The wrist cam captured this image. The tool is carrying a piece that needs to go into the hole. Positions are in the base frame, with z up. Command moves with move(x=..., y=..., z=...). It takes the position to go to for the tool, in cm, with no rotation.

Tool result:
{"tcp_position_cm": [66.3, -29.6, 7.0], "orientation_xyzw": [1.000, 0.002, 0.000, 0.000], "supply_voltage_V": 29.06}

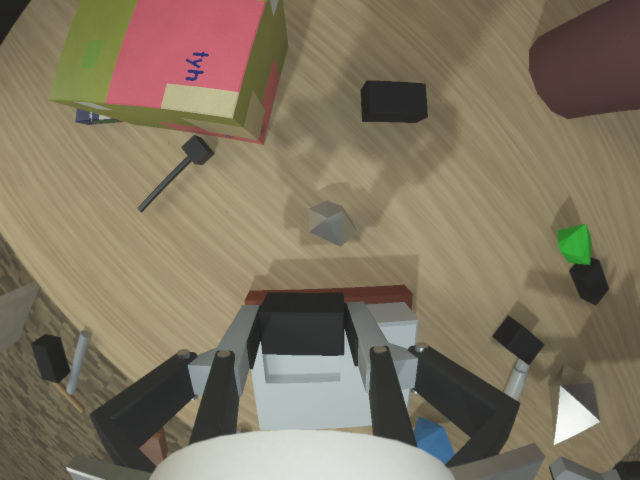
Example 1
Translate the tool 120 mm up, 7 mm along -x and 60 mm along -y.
move(x=65.6, y=-35.6, z=19.0)
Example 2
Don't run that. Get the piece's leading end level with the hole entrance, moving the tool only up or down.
move(x=66.3, y=-29.6, z=6.0)
